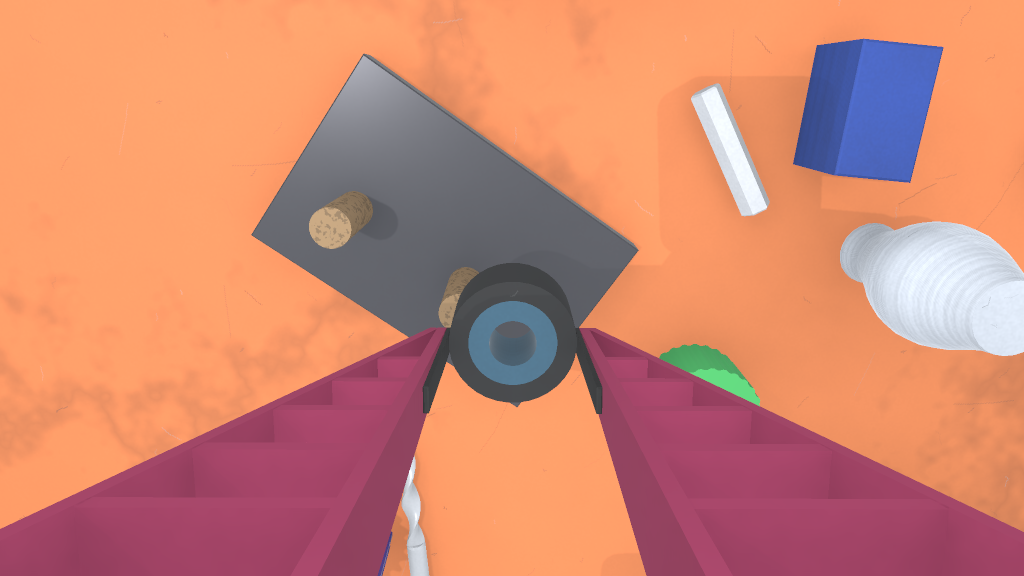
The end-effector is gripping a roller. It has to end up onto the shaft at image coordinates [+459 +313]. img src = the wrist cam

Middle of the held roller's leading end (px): (512, 318)
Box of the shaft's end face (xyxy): [438, 294, 479, 332]
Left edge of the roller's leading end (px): (455, 311)
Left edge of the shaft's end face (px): (438, 311)
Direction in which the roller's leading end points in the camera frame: [0.00, -0.27, 0.96]
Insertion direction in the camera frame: [0.00, -0.27, 0.96]
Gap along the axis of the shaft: 3.4 mm
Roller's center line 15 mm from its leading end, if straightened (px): (512, 339)
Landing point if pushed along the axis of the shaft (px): (512, 313)

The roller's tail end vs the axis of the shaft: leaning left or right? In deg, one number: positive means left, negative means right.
0

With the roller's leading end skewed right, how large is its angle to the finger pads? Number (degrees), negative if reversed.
0

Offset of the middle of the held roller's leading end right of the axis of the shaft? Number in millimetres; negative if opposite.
12.9

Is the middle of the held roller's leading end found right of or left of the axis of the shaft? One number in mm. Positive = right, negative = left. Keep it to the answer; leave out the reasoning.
12.9

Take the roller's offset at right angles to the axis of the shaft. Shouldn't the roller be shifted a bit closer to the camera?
No

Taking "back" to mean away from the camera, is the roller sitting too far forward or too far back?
too far forward
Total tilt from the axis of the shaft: 0°
